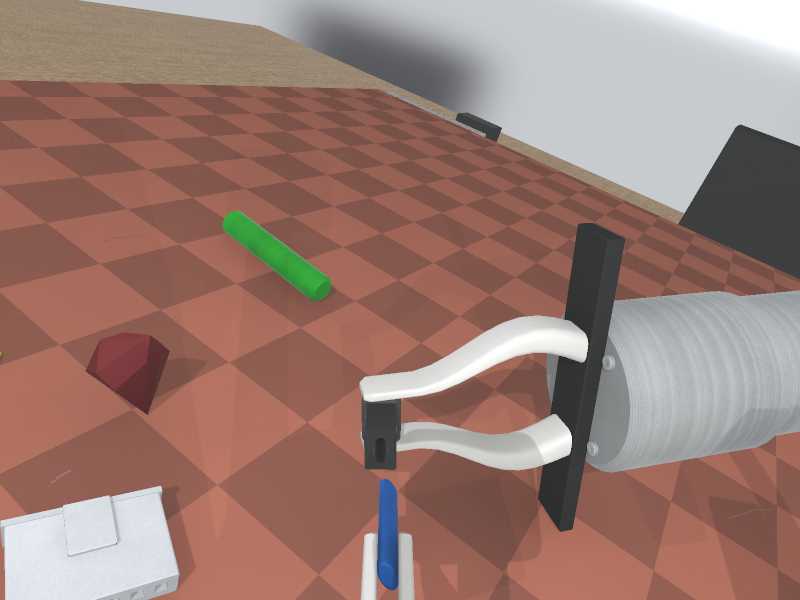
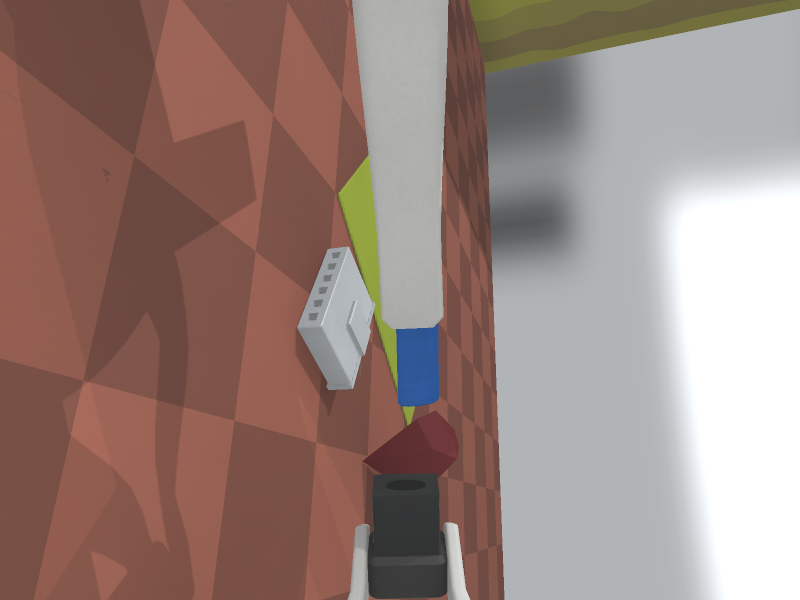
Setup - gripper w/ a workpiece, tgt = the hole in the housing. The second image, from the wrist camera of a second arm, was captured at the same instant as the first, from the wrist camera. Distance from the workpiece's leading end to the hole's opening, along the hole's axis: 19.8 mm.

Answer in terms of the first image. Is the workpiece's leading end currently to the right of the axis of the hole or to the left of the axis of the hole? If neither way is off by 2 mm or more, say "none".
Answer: Right
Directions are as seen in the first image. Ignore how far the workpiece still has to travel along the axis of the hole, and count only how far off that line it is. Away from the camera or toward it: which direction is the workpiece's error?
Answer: Toward the camera.
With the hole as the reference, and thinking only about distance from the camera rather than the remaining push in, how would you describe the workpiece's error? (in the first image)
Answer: Closer to the camera than the target
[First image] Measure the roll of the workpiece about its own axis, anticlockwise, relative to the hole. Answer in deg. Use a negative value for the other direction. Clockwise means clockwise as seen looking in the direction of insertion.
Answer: 18
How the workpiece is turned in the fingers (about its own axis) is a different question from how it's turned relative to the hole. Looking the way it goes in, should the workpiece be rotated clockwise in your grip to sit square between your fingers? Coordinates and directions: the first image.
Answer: Yes
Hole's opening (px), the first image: (380, 450)
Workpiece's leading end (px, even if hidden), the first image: (388, 490)
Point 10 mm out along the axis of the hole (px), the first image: (379, 473)
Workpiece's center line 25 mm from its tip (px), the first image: (387, 571)
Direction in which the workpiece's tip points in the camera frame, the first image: [-0.01, -0.40, 0.92]
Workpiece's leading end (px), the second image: (418, 402)
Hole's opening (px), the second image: (405, 485)
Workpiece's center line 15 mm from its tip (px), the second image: (417, 331)
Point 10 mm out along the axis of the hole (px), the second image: (404, 442)
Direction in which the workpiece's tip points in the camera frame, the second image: [0.02, 0.98, 0.21]
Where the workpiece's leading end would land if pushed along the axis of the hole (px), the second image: (420, 491)
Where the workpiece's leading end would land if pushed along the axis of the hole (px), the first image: (389, 441)
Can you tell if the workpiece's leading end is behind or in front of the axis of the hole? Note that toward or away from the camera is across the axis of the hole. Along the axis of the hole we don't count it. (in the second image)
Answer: In front
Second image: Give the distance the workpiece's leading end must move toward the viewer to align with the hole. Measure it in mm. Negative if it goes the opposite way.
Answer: -2.4
